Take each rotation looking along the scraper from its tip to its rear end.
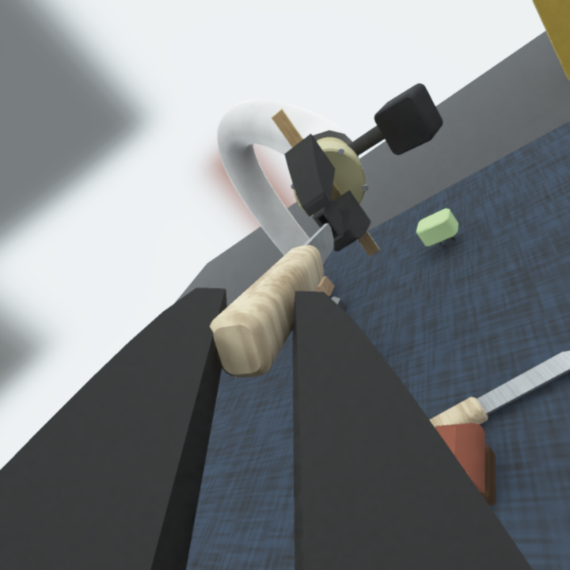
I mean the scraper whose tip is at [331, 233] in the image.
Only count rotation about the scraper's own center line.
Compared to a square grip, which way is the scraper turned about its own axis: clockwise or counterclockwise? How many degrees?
clockwise, 17°
